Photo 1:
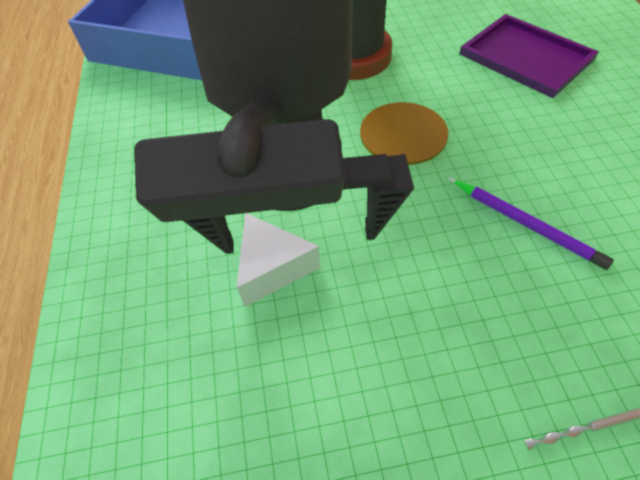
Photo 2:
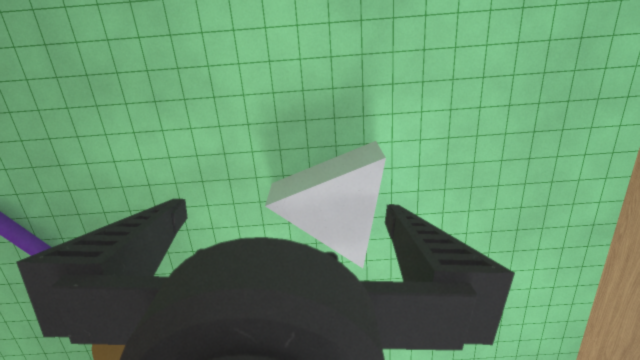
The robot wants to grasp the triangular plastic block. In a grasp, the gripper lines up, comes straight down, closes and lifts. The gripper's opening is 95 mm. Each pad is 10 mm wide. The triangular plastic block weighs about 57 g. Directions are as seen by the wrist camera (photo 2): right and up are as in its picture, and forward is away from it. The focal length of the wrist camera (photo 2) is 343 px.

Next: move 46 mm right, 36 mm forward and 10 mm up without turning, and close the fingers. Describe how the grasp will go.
A finger hits the triangular plastic block on the way in.

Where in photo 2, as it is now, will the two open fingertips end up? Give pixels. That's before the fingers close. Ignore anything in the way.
(289, 186) and (451, 190)

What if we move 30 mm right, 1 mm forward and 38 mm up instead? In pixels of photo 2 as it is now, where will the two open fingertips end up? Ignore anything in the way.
(249, 129) and (445, 135)

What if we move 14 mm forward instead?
(197, 206) and (380, 211)
